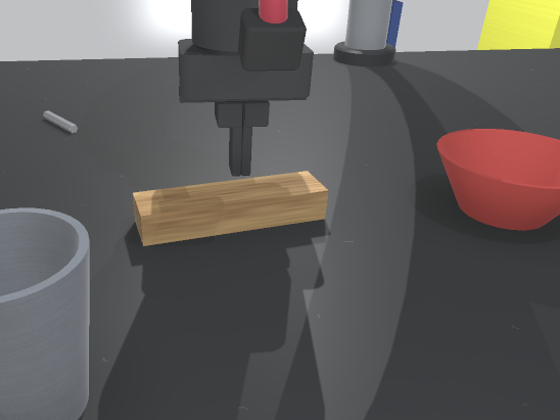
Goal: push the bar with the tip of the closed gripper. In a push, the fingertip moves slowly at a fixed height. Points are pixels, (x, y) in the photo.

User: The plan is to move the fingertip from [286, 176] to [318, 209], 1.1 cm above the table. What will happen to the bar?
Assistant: It slides, and turns clockwise by about 35° (seen from above).
